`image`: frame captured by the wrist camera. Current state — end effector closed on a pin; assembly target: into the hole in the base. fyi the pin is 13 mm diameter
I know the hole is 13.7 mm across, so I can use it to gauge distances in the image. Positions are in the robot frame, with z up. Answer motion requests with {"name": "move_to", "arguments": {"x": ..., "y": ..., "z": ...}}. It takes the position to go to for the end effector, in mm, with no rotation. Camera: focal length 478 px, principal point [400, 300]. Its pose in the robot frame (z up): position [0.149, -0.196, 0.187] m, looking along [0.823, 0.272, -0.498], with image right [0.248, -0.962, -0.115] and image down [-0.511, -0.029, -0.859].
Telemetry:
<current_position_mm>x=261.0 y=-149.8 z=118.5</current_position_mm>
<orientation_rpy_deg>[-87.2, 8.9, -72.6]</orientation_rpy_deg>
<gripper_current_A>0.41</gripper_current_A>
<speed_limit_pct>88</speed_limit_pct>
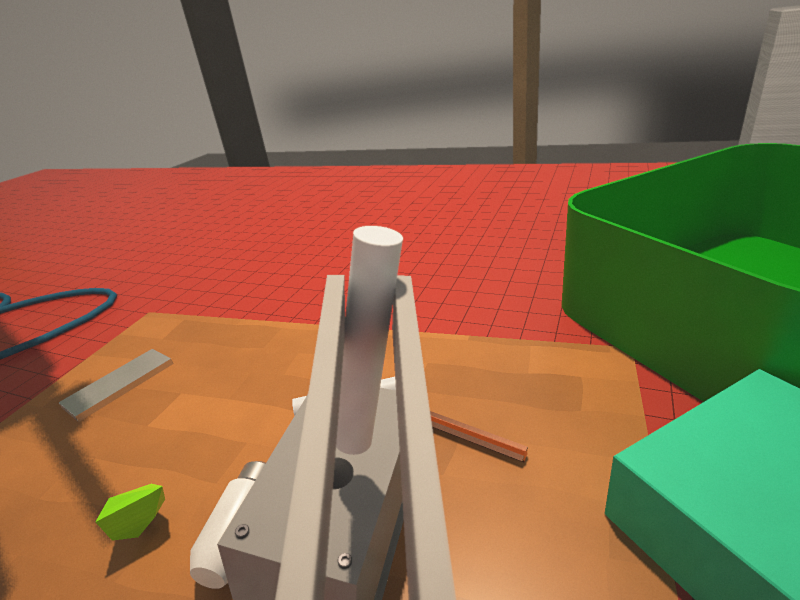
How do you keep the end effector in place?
{"name": "move_to", "arguments": {"x": 261.0, "y": -149.8, "z": 118.5}}
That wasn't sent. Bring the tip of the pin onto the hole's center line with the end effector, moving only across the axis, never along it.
{"name": "move_to", "arguments": {"x": 259.9, "y": -143.2, "z": 119.6}}
